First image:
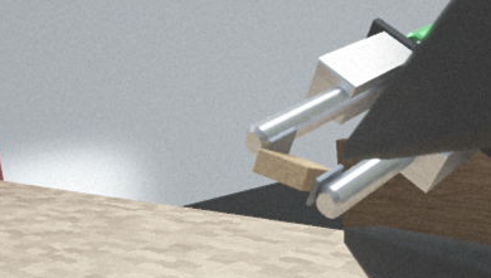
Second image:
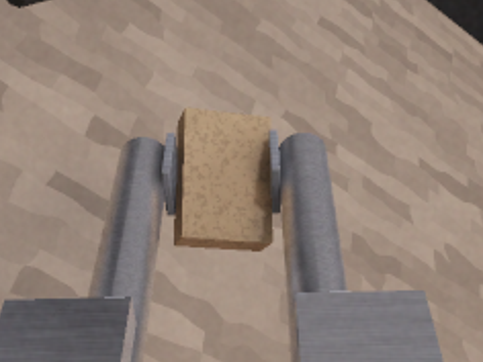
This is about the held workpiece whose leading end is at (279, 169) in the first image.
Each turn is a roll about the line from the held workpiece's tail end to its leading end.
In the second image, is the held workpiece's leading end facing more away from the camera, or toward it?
Away

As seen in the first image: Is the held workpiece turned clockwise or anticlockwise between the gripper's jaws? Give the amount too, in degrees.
Anticlockwise, 18.2°
